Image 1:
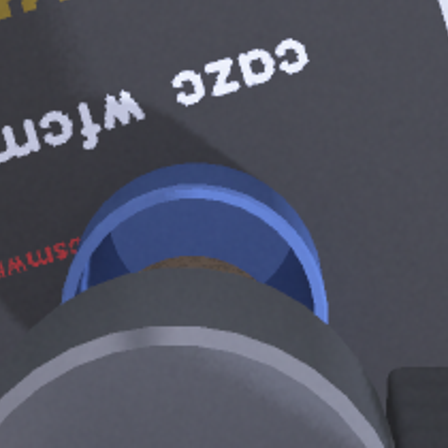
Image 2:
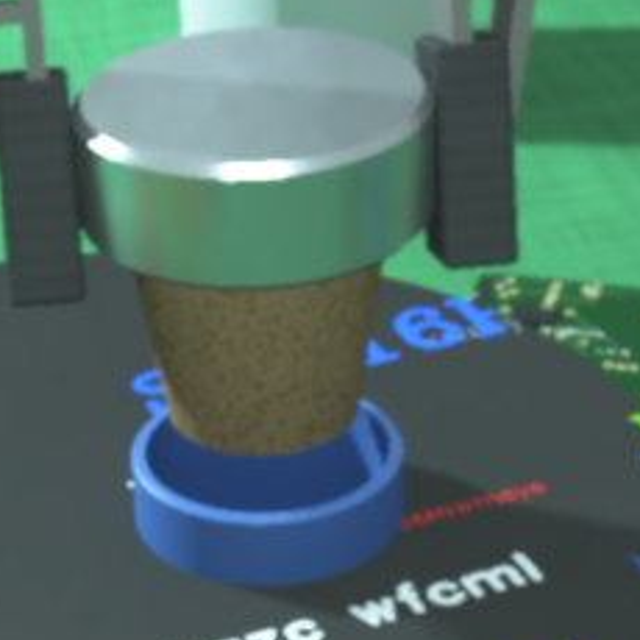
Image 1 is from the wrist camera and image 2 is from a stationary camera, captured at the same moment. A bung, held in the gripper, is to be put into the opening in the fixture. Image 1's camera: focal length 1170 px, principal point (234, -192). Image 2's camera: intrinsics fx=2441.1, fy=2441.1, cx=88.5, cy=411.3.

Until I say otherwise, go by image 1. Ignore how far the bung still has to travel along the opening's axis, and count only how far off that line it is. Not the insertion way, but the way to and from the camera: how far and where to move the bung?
2 mm closer to the camera
